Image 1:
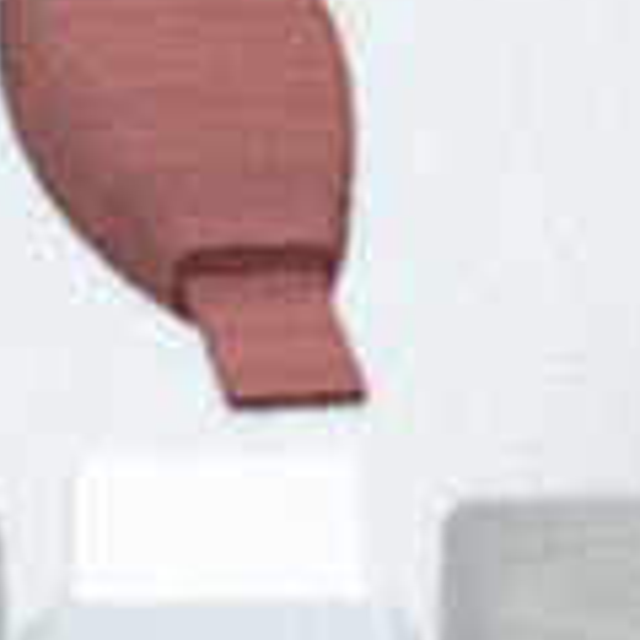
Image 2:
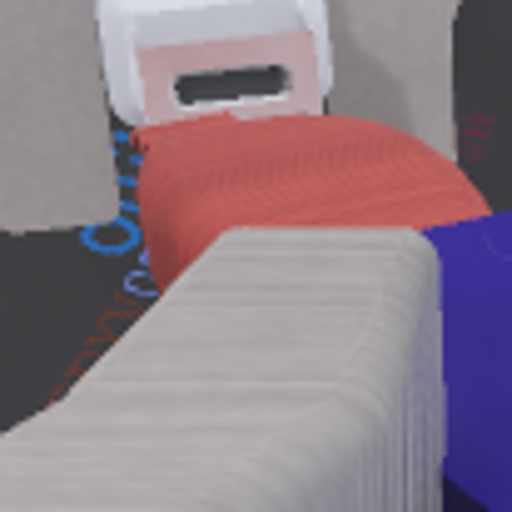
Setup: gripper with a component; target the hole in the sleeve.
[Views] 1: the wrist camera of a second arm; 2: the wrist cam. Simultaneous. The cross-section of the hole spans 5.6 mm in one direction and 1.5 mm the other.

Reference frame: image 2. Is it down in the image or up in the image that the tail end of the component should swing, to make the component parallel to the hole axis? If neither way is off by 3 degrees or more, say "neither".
neither
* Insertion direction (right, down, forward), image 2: [-0.24, -0.36, 0.90]
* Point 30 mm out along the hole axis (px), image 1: (195, 102)
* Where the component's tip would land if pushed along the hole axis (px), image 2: (170, 94)

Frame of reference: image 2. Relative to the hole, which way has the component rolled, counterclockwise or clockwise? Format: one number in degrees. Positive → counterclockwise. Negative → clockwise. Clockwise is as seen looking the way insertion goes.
3
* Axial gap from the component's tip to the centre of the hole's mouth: 8 mm

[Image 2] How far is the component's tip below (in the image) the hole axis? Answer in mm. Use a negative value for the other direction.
0

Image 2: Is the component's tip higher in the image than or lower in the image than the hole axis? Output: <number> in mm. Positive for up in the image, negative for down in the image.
0
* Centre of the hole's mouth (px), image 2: (231, 86)
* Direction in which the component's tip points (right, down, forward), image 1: [0.20, 0.62, -0.76]
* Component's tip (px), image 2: (180, 128)
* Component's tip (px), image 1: (299, 402)

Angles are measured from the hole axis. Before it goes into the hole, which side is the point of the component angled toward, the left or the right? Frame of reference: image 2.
It's angled toward the left.

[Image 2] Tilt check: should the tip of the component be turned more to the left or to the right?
right
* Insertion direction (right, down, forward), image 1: [0.05, 0.62, -0.78]
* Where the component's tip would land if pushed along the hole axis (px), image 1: (308, 525)
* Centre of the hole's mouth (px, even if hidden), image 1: (212, 524)
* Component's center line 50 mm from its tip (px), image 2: (483, 386)
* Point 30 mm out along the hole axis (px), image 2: (285, 231)
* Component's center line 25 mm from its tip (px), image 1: (171, 71)
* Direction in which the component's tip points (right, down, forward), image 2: [-0.39, -0.33, 0.86]

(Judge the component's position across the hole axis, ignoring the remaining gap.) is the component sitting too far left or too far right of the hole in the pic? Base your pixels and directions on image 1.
too far right

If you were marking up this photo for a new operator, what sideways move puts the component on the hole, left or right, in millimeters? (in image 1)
Left, 3 mm
